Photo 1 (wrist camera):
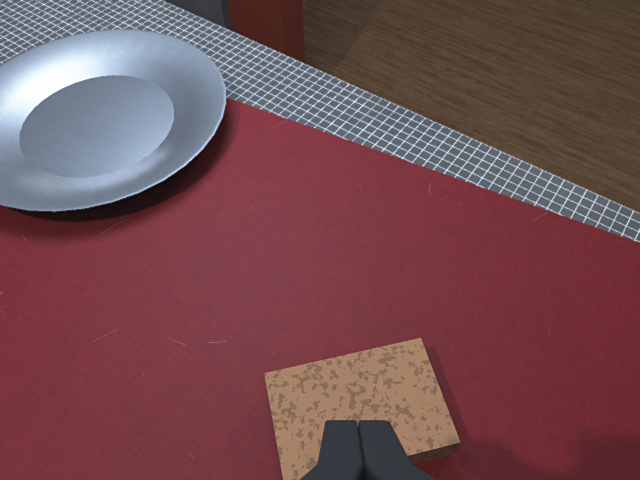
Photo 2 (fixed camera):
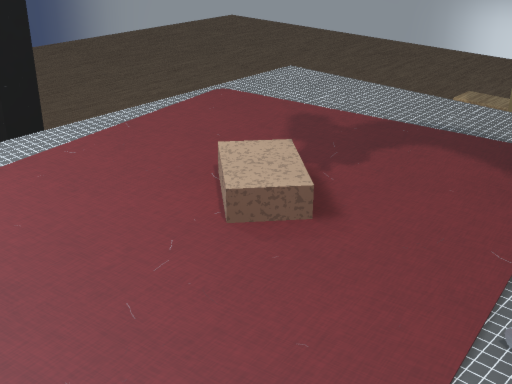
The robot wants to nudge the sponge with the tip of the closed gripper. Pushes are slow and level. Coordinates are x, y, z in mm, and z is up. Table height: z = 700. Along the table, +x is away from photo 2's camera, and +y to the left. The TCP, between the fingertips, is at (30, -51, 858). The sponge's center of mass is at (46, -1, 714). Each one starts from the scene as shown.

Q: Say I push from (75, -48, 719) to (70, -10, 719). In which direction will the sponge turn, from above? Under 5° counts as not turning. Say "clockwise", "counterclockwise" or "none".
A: counterclockwise

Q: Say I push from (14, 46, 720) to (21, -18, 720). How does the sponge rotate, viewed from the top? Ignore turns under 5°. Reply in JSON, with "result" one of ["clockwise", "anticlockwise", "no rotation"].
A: {"result": "anticlockwise"}

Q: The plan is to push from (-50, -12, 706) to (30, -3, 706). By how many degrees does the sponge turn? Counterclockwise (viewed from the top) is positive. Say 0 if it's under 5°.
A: 0

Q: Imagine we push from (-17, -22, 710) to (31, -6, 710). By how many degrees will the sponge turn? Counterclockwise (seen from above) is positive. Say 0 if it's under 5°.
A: 0

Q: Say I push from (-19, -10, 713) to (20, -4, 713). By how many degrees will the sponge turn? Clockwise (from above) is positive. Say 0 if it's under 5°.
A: 0
